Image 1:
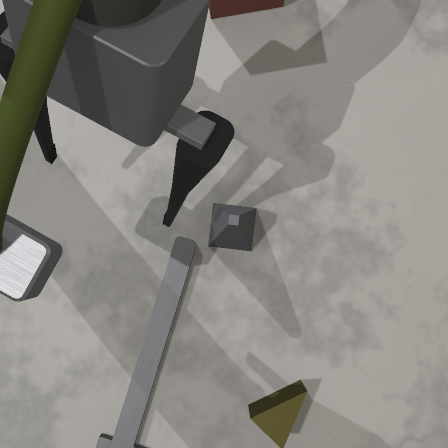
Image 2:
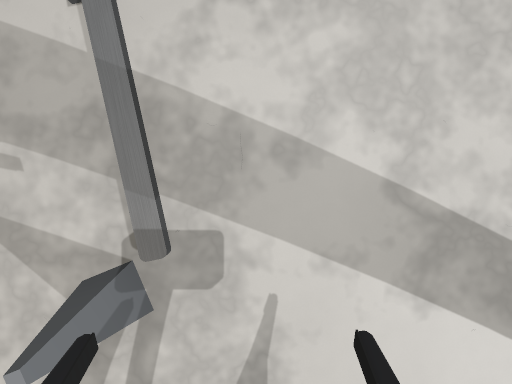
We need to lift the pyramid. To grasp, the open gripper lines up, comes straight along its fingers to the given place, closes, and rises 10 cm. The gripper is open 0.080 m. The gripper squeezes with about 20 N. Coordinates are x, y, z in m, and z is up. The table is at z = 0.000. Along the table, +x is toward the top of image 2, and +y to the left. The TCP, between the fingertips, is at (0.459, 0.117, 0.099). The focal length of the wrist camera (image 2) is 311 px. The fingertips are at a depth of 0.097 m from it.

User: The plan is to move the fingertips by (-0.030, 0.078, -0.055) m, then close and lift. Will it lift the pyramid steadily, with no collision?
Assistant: Yes.
